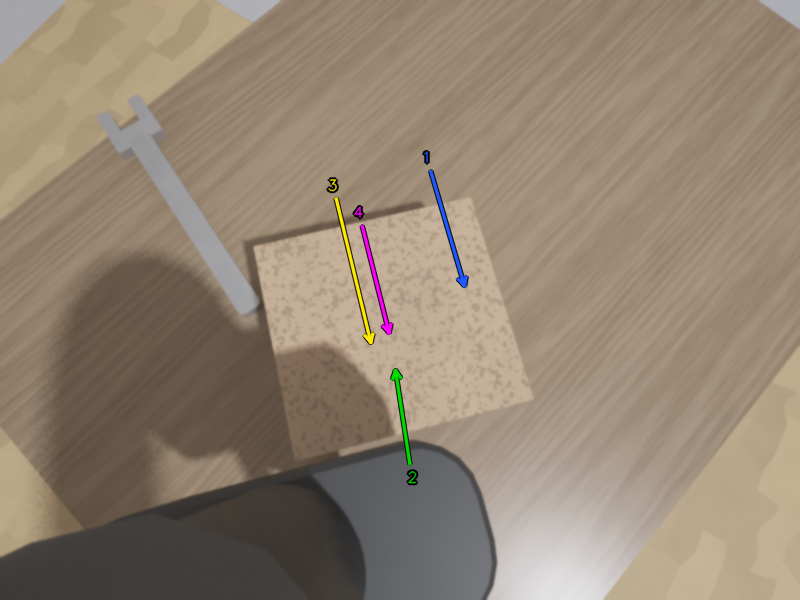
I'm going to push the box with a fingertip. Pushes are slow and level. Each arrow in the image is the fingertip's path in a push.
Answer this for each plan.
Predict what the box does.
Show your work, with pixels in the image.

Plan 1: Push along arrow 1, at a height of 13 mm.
Center of mass: [389, 332]
Path: [430, 171] to [464, 285]
Looking along the push, its line passes 56 mm left of the center of mass.
Pushing on the left turns it clockwise.
Answer: It slides, and turns clockwise by about 20° (seen from above).
